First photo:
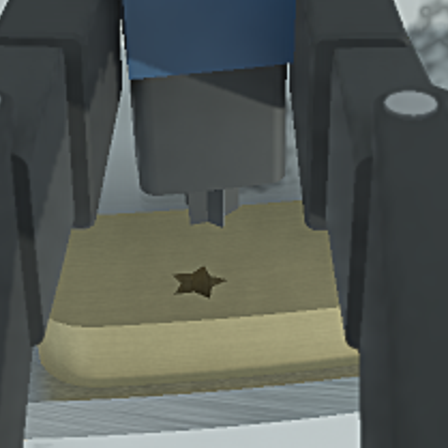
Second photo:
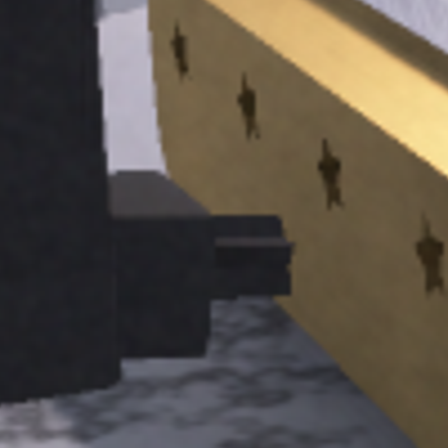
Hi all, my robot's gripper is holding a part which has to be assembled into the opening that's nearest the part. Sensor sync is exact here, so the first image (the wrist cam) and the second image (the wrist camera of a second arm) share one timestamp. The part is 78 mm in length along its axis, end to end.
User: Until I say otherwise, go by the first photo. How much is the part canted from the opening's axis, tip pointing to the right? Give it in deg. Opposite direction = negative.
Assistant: 0
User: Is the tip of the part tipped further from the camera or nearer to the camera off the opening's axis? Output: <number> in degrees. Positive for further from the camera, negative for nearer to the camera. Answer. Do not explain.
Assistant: 9
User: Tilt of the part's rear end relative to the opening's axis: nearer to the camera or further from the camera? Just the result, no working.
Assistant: nearer
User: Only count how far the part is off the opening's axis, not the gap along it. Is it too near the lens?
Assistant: Yes
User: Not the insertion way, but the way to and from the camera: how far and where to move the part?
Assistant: 1.4 mm farther from the camera
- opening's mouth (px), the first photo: [197, 282]
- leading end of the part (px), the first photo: [210, 212]
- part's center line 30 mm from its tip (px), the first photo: [204, 44]
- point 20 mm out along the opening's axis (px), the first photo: [193, 174]
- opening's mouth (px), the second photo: [430, 259]
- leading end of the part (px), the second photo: [282, 260]
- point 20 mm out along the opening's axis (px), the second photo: [229, 293]
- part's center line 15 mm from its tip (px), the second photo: [128, 263]
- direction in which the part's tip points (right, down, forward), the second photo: [0.95, -0.04, 0.32]
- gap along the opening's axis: 14.1 mm
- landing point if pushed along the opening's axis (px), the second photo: [422, 237]
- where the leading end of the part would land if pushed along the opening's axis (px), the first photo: [212, 287]
